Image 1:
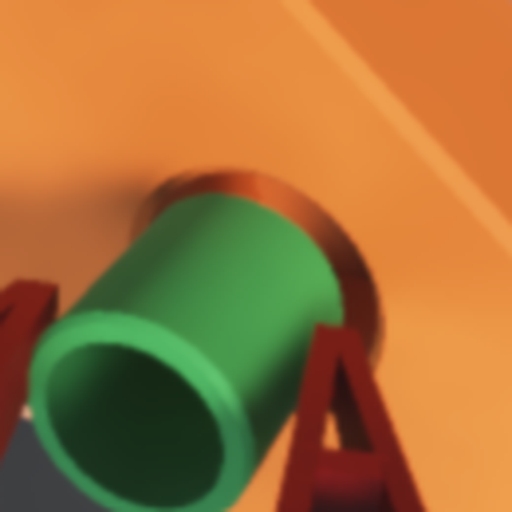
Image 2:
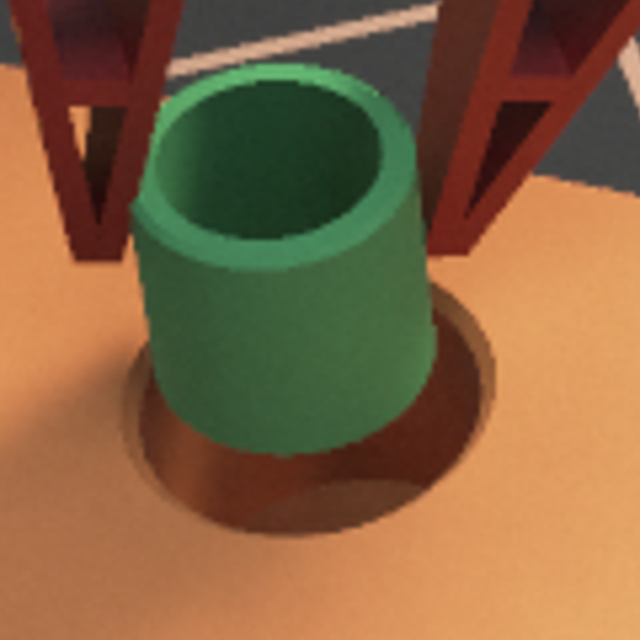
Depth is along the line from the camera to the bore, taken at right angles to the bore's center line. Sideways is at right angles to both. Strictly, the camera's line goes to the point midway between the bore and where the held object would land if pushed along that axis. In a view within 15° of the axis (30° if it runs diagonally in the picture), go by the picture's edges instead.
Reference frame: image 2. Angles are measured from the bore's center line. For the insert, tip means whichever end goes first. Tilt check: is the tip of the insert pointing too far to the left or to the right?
left

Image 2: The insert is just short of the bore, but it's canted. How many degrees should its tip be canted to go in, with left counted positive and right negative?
-3°

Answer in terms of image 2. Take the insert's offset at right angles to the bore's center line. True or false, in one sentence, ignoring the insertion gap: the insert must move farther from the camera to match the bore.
False, it must not move farther from the camera.
